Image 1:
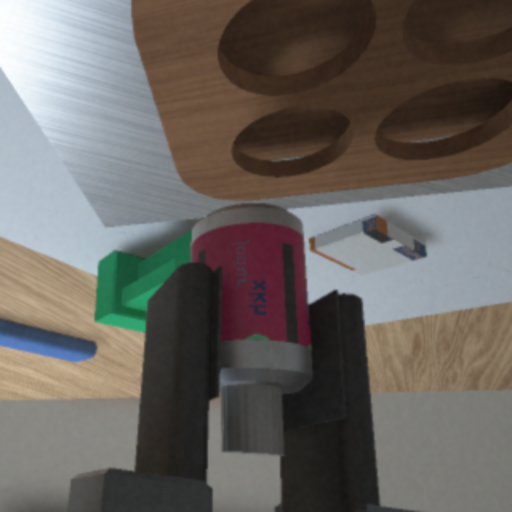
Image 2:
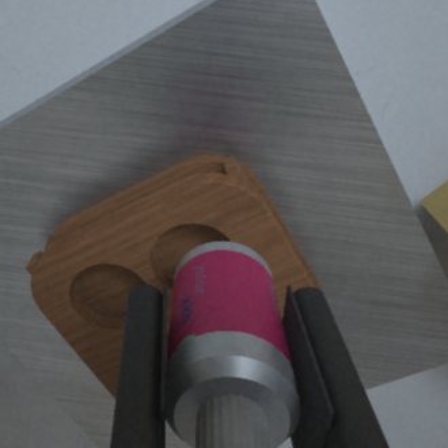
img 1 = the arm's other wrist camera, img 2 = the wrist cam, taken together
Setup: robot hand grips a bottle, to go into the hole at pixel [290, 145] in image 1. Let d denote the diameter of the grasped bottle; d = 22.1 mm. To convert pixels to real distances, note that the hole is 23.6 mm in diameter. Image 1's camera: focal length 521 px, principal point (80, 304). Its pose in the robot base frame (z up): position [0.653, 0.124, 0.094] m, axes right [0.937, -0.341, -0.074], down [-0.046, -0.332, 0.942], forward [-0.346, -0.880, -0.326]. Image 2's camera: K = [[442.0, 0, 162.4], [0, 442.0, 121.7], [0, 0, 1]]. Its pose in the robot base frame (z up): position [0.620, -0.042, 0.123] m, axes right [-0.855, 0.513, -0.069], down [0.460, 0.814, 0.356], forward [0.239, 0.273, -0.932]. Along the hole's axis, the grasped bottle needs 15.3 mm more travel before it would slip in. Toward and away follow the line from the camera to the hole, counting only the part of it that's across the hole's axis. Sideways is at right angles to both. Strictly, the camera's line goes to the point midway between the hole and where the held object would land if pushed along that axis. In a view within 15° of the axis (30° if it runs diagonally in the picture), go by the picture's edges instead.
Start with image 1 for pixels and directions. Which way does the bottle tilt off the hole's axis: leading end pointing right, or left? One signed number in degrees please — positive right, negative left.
0
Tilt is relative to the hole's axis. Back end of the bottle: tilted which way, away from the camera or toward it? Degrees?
Away from the camera, 2°
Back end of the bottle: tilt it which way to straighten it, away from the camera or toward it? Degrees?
Toward the camera, 2°
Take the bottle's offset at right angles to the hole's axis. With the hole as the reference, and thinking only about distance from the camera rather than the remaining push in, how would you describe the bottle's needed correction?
Closer to the camera
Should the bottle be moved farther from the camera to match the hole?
No
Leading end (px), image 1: (245, 223)
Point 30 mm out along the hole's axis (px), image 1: (299, 279)
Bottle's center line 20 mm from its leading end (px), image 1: (248, 315)
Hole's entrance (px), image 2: (193, 260)
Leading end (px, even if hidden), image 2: (222, 277)
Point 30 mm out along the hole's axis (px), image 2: (193, 354)
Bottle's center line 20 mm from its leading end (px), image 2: (226, 346)
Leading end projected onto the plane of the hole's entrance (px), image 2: (219, 237)
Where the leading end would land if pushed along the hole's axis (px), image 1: (243, 160)
